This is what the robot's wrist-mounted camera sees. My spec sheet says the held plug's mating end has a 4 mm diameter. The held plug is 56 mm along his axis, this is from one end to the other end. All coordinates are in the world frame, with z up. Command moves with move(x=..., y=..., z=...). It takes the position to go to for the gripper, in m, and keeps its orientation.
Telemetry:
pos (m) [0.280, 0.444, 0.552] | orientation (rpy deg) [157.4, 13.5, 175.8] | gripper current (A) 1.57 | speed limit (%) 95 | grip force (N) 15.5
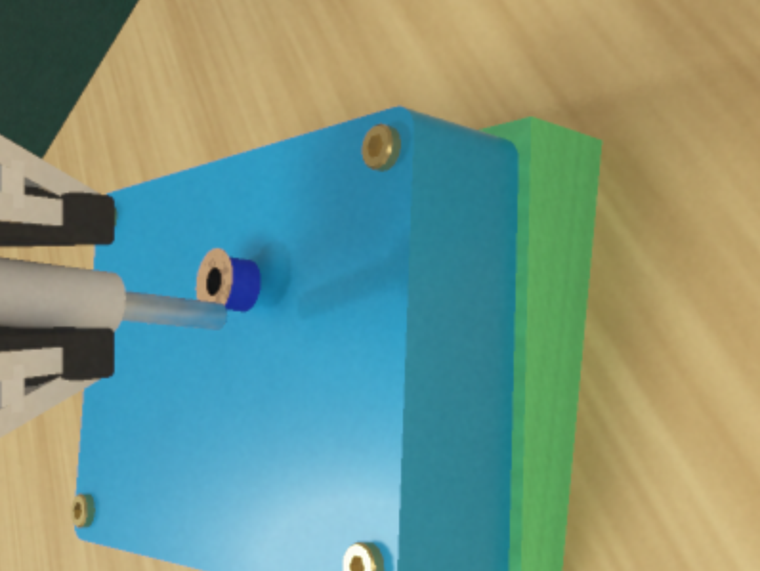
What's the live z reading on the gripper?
0.552 m
